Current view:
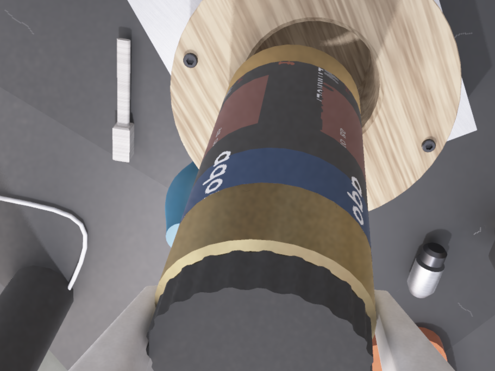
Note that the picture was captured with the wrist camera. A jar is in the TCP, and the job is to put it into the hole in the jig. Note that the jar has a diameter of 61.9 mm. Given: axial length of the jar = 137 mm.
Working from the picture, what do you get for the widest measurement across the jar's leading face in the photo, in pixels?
124 px

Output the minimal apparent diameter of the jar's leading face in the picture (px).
110 px

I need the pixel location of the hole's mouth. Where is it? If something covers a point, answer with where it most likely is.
(311, 91)

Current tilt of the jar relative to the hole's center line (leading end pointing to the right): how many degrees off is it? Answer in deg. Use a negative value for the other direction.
3.4

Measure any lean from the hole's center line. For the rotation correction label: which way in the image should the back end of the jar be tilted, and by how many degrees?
Right, 3.4°

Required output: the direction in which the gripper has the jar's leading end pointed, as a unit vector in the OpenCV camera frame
[0.10, -0.61, 0.79]

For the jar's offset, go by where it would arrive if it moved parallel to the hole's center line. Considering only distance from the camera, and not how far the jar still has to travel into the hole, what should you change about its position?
Move it closer to the camera

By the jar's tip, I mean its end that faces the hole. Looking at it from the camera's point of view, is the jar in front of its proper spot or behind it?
behind

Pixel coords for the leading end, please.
(292, 106)

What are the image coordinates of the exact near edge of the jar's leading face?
(290, 47)

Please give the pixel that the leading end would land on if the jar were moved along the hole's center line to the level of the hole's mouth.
(292, 102)

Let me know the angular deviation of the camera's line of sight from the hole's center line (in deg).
20.4°

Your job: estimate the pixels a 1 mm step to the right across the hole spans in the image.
2.1

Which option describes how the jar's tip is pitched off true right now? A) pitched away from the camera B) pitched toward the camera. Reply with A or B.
B

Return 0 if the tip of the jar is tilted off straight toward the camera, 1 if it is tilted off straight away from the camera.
0

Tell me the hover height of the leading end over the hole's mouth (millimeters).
5.4 mm
